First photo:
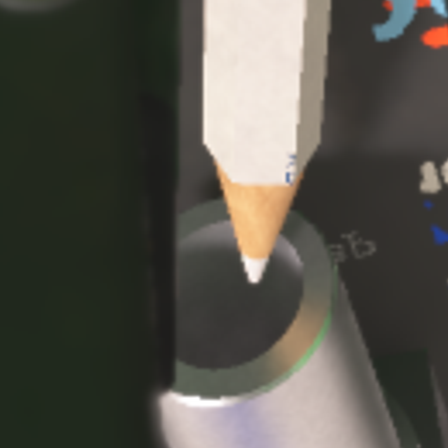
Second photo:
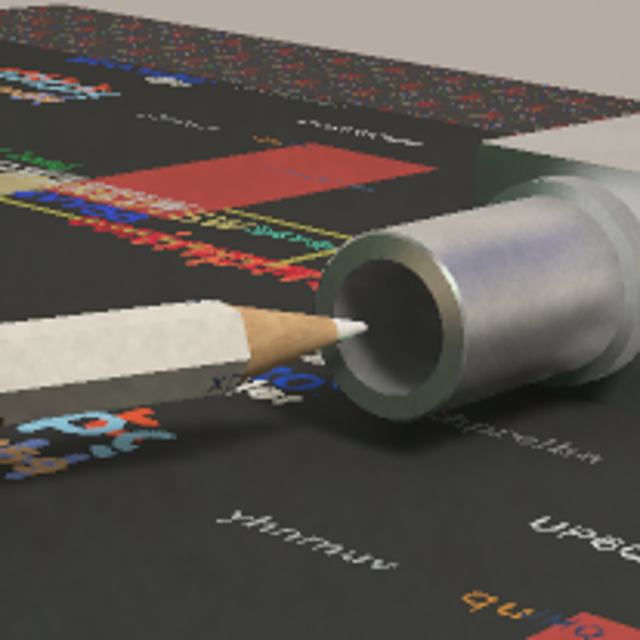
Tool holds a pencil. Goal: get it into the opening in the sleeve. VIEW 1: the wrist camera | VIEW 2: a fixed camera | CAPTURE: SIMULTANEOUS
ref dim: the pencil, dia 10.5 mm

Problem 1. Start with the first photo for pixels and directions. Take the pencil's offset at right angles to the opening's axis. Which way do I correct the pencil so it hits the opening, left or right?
left

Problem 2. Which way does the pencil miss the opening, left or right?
right

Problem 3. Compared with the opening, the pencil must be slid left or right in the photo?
Left

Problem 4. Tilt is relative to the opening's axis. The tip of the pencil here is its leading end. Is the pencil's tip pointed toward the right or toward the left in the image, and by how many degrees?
Toward the left, 15°
